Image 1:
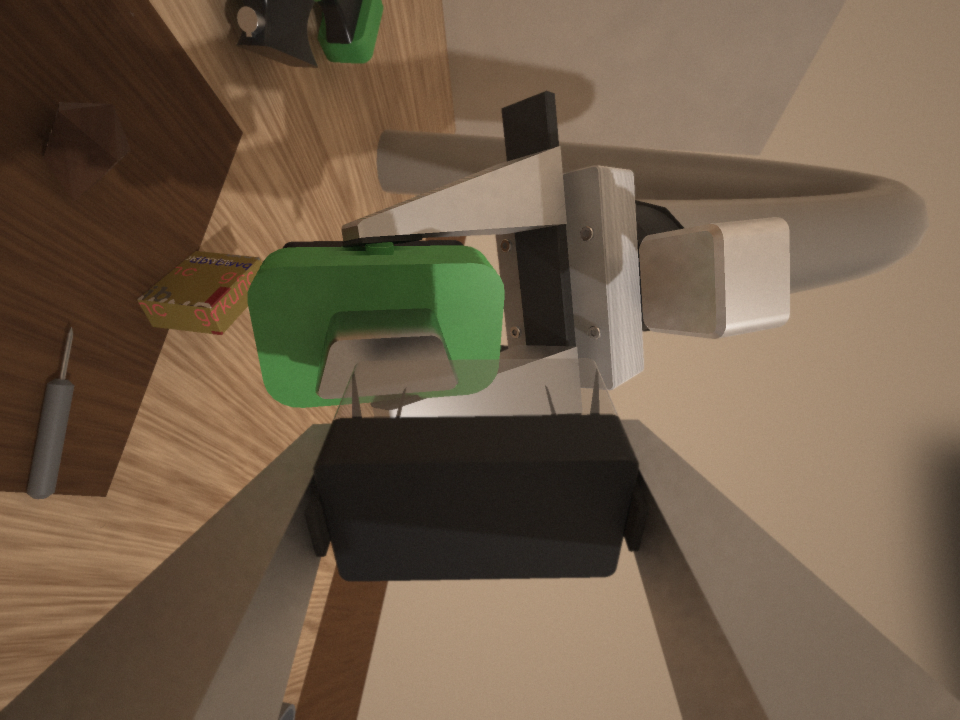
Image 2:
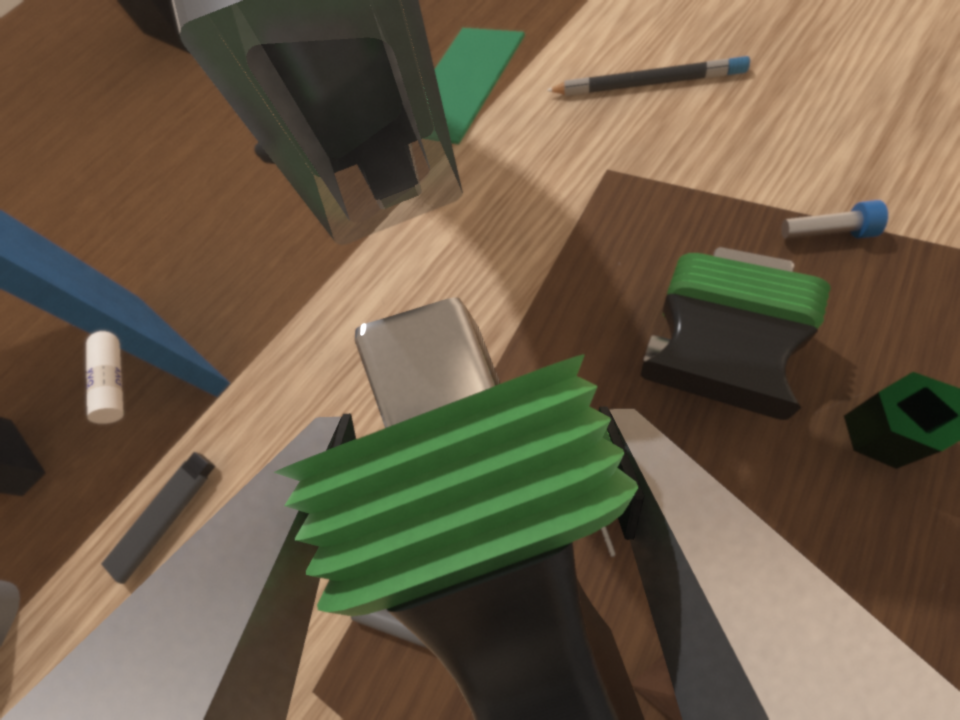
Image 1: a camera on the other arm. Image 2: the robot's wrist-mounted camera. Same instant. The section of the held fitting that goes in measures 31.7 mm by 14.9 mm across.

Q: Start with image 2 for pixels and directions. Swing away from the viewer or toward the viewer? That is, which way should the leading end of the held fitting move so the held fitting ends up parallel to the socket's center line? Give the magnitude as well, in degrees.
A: 12° away
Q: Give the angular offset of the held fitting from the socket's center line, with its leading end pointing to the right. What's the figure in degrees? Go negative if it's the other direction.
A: 0
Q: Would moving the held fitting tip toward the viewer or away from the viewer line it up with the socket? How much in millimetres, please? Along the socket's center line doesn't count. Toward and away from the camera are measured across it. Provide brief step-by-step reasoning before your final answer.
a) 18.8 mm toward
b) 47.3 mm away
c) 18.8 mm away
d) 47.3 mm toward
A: Image 2: leading end at (426, 326), socket at (361, 138)
Image 1: leading end at (388, 367), socket at (476, 416)
Let g be the gap along the axis, d the offset away from image 2's camera, and s the offset to the right in image 2
s ≈ -0.6 mm
In image 2 it looks 27.9 mm out along the axis: 0.7 g + 0.71 d = 27.9
In image 1 it looks -18.8 mm across the axis (right is positive): -1.0 d - 0.08 s = -18.8
Solving: g = 20.7 mm, d = 18.8 mm
Answer: a
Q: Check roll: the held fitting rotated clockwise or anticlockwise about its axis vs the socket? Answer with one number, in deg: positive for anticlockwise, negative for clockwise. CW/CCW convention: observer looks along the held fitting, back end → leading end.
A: 3
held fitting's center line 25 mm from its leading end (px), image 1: (383, 319)
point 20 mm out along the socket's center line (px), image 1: (475, 359)
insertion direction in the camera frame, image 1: [0.01, 0.51, -0.86]
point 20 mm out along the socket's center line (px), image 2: (407, 261)
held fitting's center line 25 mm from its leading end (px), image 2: (482, 477)
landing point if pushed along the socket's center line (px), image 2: (388, 222)
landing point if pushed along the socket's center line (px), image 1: (371, 427)
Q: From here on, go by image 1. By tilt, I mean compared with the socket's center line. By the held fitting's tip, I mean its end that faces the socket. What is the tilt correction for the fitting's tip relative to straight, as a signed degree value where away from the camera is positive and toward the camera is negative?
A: +3°
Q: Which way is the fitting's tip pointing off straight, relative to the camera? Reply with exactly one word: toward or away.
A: toward
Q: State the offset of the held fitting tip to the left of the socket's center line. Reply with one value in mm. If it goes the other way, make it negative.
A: 18.1
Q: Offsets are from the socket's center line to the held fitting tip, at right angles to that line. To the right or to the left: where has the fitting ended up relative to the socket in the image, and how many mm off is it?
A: To the left, 18.1 mm
